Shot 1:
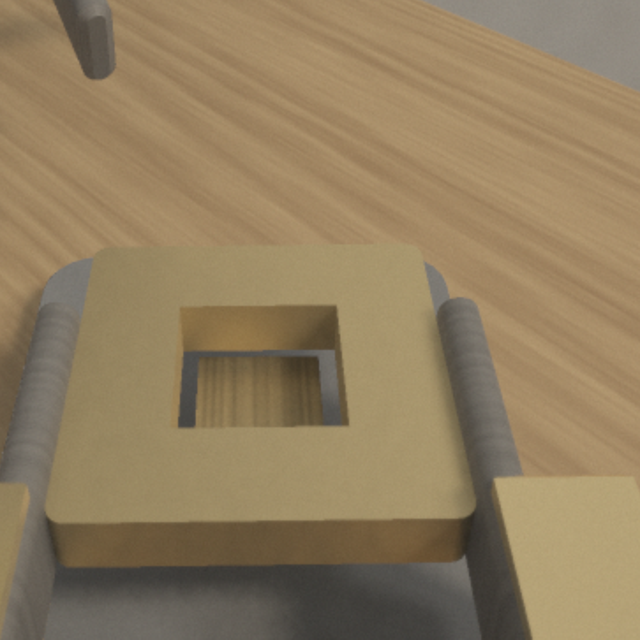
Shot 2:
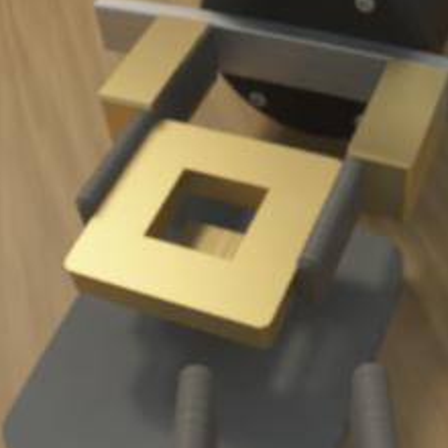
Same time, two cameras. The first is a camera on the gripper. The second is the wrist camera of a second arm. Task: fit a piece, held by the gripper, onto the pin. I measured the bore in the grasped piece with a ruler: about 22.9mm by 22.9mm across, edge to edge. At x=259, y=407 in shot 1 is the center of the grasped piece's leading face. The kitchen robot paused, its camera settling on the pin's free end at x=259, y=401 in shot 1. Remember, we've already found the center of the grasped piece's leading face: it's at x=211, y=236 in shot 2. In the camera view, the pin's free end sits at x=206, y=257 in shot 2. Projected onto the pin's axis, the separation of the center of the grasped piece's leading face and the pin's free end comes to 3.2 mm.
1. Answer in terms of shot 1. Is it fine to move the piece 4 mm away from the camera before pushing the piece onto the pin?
Yes. It's already straight, so go ahead.
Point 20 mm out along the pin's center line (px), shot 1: x=258, y=300
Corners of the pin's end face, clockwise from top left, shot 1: x=199, y=357, x=318, y=355, x=325, y=450, x=193, y=452
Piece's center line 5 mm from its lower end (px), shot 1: x=259, y=383
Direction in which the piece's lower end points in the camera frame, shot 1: [0.01, 0.79, 0.61]
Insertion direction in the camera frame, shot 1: [0.01, 0.79, 0.61]
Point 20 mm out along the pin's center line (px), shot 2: x=194, y=202
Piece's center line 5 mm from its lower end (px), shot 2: x=208, y=223
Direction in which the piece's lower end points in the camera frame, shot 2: [0.06, 0.57, 0.82]
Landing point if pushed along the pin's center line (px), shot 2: x=213, y=244
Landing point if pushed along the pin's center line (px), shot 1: x=259, y=422
